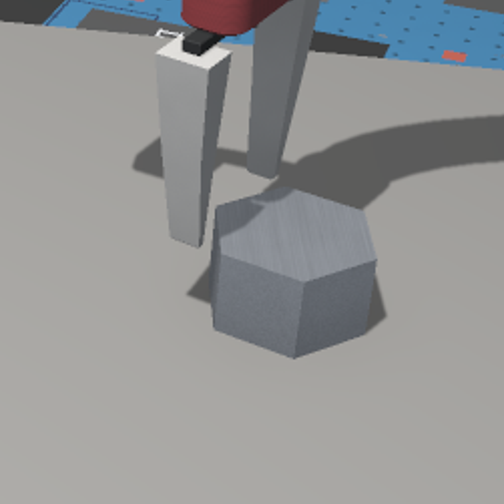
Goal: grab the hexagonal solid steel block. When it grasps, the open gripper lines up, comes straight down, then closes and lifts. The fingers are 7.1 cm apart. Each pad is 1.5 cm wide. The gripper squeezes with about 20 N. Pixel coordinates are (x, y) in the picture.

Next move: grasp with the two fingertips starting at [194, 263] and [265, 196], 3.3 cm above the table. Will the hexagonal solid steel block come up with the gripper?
No.
